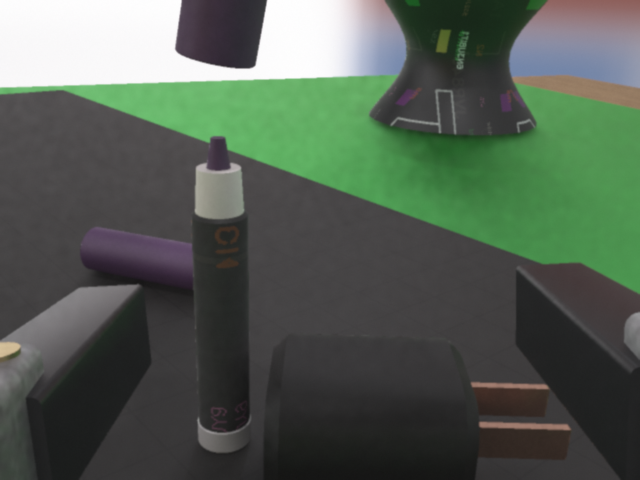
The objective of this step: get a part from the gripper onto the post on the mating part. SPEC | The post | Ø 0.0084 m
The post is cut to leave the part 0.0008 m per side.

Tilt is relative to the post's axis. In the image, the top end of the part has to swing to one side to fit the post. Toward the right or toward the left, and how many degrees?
Toward the left, 10°
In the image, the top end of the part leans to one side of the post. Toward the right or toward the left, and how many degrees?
Toward the right, 10°
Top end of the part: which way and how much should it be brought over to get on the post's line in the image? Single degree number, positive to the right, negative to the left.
-10°
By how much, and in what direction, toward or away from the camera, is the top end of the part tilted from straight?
4° toward the camera
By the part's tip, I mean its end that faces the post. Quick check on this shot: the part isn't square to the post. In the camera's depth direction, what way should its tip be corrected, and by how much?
Toward the camera, 4°
